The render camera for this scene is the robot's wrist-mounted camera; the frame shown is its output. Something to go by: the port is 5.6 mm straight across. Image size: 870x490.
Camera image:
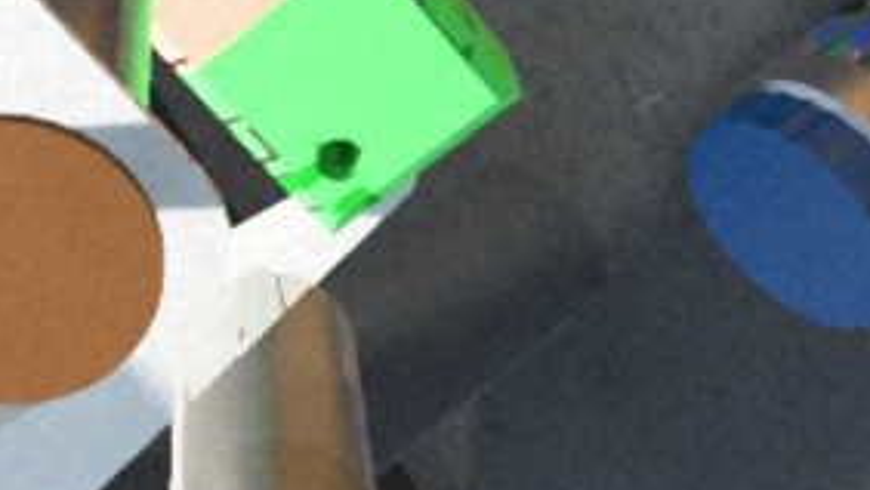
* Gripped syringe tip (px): (261, 284)
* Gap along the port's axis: 28 mm
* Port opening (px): (339, 160)
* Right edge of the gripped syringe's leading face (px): (280, 282)
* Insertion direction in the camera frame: [0.00, -0.49, 0.87]
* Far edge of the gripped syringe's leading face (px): (263, 301)
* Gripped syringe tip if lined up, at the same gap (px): (357, 272)
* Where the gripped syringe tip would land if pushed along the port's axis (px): (254, 171)
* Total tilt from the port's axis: 1 deg
